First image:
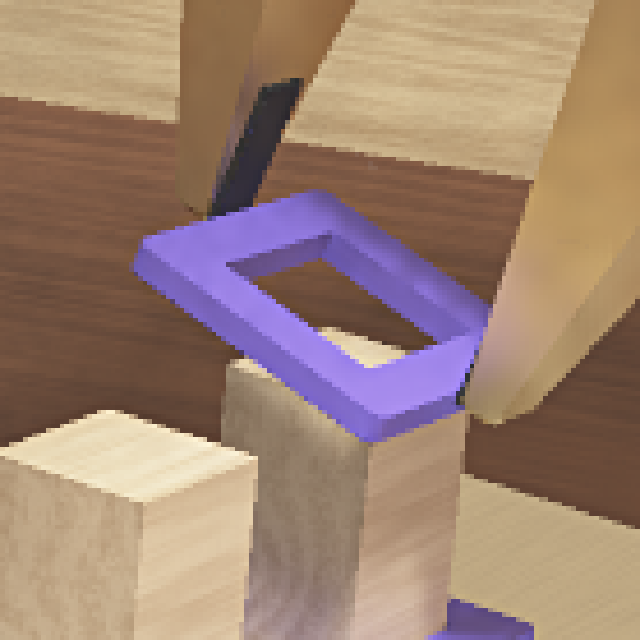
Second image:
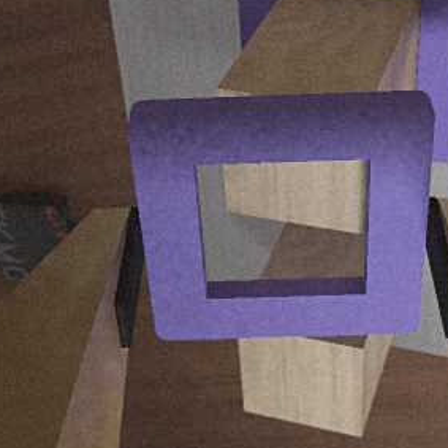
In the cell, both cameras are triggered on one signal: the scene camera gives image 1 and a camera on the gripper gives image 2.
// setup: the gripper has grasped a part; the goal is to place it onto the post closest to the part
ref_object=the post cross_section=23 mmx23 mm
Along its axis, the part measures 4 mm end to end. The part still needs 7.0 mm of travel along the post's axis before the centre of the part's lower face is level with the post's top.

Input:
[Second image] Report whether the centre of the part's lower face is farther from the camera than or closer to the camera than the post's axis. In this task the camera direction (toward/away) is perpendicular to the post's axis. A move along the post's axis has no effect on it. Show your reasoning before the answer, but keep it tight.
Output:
The second image: leading end at (283, 215), post at (292, 163)
The first image: leading end at (338, 325), post at (350, 368)
Let g be the gap along the axis, d the offset away from the second image's camera, and s the offset to the right in the second image
s ≈ 2.3 mm
In the second image it looks 7.6 mm out along the axis: 0.62 g + 0.78 d - 0.01 s = 7.6
In the first image it looks 5.3 mm out along the axis: 0.95 g - 0.18 d - 0.26 s = 5.3
Solving: g = 7.0 mm, d = 4.2 mm
=> farther
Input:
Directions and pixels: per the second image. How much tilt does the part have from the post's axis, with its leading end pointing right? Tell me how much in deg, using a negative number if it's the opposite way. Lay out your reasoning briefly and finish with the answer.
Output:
Leading end at (283, 215)
10 mm back along its center line: (284, 258)
If it were straight, that would be at (262, 257)
The difference has a component of 19.9 px right
At about 7.08 px/mm, that's 19.9 / 7.08 = 2.8 mm
Its rear end leans asin(2.8 / 10) = 16° that way, so its leading end points left
=> -16
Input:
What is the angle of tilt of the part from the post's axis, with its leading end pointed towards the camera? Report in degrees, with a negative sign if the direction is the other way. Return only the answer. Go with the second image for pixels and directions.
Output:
-9
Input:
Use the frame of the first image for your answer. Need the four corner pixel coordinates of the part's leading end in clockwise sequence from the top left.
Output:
(124, 268), (310, 213), (546, 380), (368, 448)
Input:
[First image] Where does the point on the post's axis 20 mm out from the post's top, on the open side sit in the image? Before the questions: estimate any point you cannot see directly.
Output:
(365, 220)
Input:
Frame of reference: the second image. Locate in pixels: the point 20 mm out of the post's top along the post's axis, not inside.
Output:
(250, 244)
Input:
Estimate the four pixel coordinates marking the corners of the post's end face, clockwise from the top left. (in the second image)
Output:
(216, 88), (368, 107), (365, 234), (226, 211)
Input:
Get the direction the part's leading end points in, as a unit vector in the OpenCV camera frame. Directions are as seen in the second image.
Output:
[0.01, -0.59, 0.80]
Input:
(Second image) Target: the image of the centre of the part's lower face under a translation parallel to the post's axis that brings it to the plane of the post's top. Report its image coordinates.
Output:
(296, 188)
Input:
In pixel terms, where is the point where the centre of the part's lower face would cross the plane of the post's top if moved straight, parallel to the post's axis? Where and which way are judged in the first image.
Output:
(333, 377)
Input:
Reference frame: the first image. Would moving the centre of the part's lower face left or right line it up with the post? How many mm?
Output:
right, 2.1 mm
